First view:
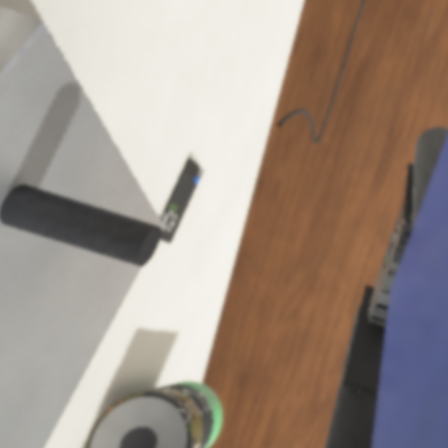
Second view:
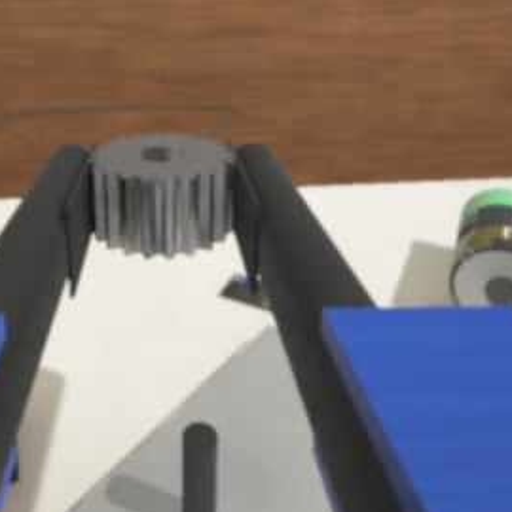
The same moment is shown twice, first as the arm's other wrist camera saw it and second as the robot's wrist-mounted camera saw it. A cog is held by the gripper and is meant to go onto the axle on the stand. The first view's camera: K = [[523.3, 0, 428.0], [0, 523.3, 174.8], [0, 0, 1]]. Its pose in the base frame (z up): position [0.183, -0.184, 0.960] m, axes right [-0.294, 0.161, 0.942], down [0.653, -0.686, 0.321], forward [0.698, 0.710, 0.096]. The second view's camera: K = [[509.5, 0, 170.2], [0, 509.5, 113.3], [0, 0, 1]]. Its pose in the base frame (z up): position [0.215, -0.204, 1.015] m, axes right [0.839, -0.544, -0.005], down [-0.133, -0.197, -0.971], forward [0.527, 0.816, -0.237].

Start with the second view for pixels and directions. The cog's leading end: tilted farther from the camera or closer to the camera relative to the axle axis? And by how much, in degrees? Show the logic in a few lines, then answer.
Leading end at (162, 223)
10 mm back along its center line: (161, 177)
If it were straight, that would be at (161, 177)
The difference has a component of 0.2 px closer to the camera
At about 1.78 px/mm, that's 0.2 / 1.78 = 0.1 mm
Its rear end leans asin(0.1 / 10) = 1° that way, so its leading end points farther from the camera
=> 1 degree farther

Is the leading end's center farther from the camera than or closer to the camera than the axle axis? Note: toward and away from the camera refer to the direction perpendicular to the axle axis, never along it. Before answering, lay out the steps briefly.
The second view: leading end at (162, 223), axle at (199, 436)
The first view: leading end at (390, 248), axle at (150, 246)
Let g be the gap along the axis, d the offset away from the second view's camera, and s the offset to the right in the second view
s ≈ -7.6 mm
In the second view it looks 37.1 mm out along the axis: 0.69 g + 0.72 d + 0.03 s = 37.1
In the first view it looks 39.9 mm out along the axis: 0.95 g + 0.28 d + 0.14 s = 39.9
Solving: g = 38.8 mm, d = 14.7 mm
=> Farther

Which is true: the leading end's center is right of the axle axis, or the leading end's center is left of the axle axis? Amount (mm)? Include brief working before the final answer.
Leading end at (162, 223), axle at (199, 436)
Gap along the axis ≈ 39.0 mm
Pushed straight on, it lands at (163, 382)
Its miss has a component of 36.0 px left
Scale that way ≈ 4.73 px/mm
Offset = 36.0 / 4.73 = 7.6 mm
=> 7.6 mm left
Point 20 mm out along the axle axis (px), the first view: (267, 282)
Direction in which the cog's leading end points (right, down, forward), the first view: [-0.94, -0.32, -0.09]
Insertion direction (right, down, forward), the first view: [-0.94, -0.32, -0.10]
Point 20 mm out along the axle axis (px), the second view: (200, 349)
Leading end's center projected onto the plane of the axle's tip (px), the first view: (196, 185)
